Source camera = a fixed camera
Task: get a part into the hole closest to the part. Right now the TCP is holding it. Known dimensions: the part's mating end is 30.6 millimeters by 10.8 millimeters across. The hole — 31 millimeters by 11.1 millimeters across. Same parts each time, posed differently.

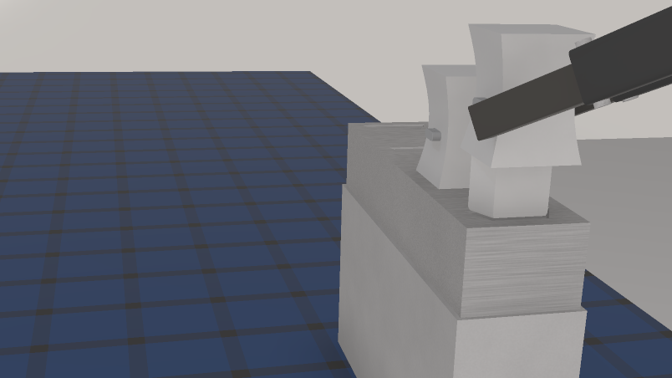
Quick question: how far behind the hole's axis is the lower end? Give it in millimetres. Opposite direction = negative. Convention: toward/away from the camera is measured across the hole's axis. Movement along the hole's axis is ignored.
0.0
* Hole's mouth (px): (513,214)
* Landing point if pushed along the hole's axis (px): (513,214)

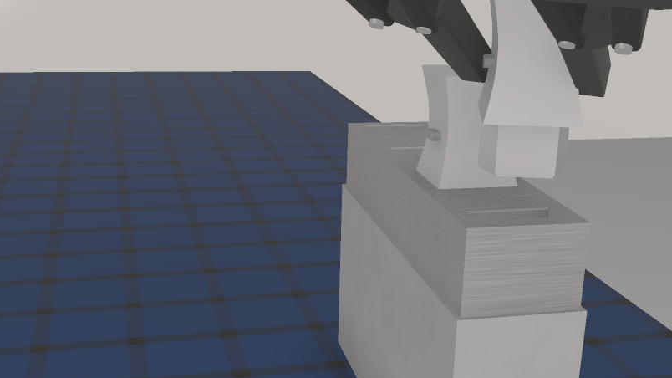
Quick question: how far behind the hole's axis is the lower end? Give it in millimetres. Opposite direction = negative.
1.0
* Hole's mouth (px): (513,214)
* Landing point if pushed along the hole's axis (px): (519,213)

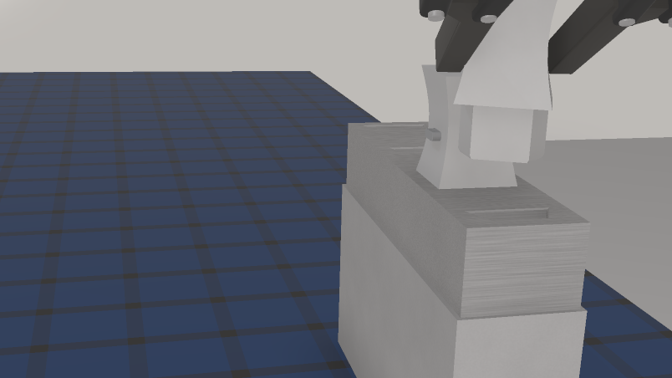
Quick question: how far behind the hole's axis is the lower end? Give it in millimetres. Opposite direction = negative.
5.6
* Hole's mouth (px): (513,214)
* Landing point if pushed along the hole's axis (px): (495,208)

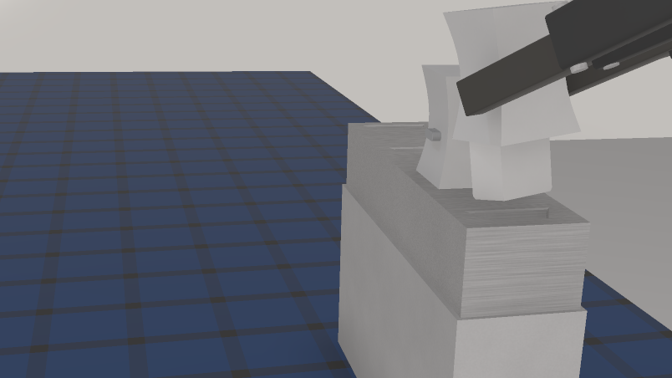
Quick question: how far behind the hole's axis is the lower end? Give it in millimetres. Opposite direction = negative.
-2.2
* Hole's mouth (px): (513,214)
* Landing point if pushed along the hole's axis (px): (516,216)
